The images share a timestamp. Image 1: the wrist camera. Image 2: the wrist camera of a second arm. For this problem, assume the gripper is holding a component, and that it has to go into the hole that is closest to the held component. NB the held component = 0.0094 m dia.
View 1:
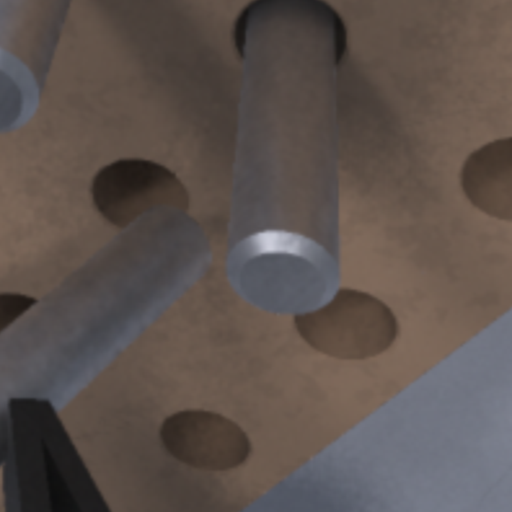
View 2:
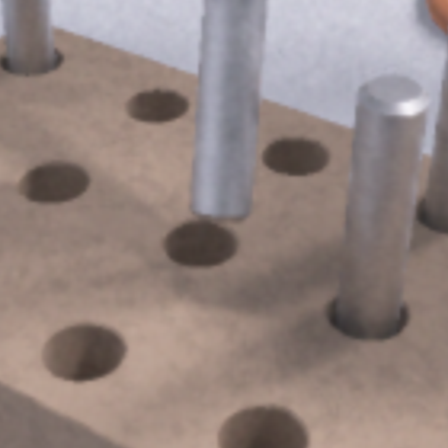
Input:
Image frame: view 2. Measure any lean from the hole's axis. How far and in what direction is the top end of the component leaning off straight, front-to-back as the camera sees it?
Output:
27° away from the camera
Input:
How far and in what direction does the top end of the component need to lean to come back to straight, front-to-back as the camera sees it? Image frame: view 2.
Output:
27° toward the camera
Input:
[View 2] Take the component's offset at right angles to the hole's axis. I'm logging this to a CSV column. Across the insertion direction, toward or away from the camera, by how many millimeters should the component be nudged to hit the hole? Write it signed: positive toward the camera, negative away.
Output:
-5.9
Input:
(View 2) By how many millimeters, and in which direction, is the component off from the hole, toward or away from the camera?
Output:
5.9 mm toward the camera
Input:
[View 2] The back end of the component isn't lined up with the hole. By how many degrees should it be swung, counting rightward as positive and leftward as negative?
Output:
-4°
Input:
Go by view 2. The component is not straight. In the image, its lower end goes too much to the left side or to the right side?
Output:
left
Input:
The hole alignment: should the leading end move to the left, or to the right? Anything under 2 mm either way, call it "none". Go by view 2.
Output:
Left
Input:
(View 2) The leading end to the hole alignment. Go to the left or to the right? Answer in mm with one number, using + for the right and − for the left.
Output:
-3.1
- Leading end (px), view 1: [181, 236]
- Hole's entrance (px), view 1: [139, 199]
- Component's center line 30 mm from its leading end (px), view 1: [17, 381]
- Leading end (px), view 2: [219, 218]
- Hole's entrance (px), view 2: [199, 242]
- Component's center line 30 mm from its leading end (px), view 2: [234, 17]
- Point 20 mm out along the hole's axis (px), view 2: [200, 137]
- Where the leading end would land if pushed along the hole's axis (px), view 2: [219, 265]
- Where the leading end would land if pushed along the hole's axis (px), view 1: [188, 185]
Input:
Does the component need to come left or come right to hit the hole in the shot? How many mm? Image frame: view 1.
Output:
Left, 5.5 mm
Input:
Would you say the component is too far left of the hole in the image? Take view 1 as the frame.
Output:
No
